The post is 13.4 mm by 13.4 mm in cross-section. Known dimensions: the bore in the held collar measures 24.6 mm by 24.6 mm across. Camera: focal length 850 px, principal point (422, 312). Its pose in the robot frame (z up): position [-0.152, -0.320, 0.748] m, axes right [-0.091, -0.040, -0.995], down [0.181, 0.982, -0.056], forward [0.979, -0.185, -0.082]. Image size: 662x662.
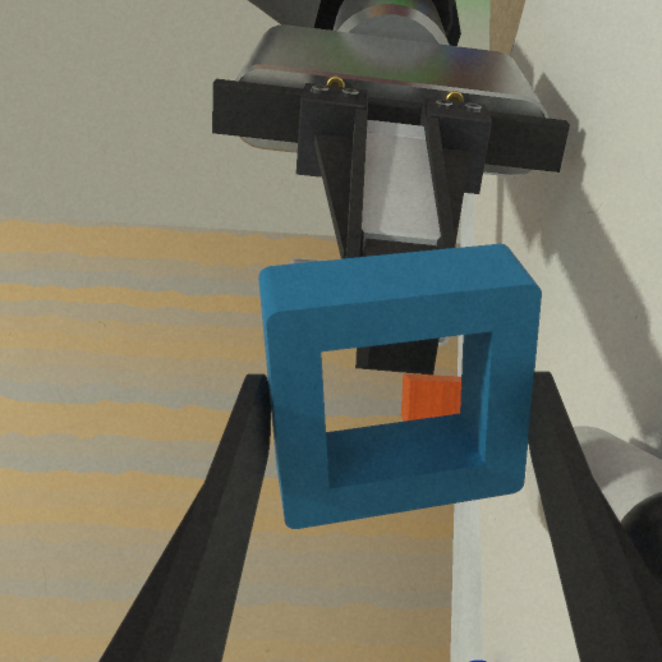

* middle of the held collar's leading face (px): (389, 361)
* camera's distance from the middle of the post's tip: 14.1 cm
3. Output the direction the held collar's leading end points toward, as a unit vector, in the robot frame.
[0.76, -0.62, 0.20]
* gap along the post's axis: 4.3 mm
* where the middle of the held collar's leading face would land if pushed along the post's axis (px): (388, 348)
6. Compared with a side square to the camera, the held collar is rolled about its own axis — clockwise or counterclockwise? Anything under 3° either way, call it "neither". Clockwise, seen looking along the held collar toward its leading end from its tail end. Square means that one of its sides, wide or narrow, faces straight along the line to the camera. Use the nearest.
clockwise
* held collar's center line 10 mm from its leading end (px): (402, 397)
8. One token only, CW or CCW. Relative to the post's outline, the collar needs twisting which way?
CW
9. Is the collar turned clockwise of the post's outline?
No.
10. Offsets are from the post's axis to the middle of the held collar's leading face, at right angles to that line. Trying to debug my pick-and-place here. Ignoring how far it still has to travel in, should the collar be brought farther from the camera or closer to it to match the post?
Closer
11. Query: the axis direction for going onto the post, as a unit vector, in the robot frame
[0.78, -0.63, 0.00]
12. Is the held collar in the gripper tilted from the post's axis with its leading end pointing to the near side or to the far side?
near side
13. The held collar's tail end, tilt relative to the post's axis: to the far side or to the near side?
far side
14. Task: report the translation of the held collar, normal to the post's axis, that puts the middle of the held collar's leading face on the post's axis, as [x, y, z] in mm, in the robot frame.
[-0.6, -0.7, -1.7]
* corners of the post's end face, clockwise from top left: (373, 315), (432, 321), (424, 370), (367, 365)
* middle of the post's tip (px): (399, 343)
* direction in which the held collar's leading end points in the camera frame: [-0.24, -0.49, 0.84]
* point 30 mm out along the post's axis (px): (403, 458)
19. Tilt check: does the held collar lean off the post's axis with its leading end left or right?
left
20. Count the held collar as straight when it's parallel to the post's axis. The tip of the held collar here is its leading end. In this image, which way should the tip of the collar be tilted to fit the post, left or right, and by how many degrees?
Right, 11 degrees
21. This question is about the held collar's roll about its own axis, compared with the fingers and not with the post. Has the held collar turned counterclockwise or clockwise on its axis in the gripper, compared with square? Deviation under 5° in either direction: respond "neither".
neither
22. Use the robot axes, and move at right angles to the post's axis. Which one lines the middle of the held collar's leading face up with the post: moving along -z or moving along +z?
-z
